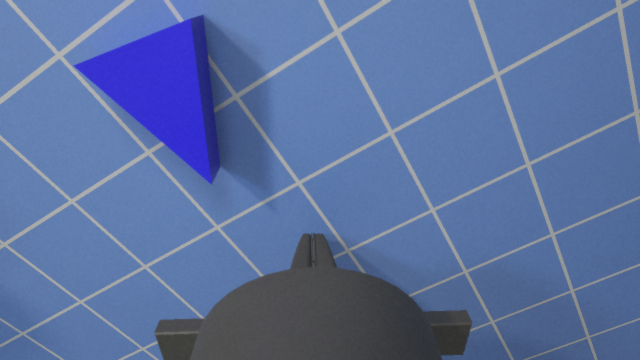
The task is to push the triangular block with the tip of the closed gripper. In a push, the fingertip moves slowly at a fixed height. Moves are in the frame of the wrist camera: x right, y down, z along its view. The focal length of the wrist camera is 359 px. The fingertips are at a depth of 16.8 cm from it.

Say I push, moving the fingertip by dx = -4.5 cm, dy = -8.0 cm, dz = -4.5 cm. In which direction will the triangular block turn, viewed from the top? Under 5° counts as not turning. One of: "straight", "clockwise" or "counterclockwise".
counterclockwise
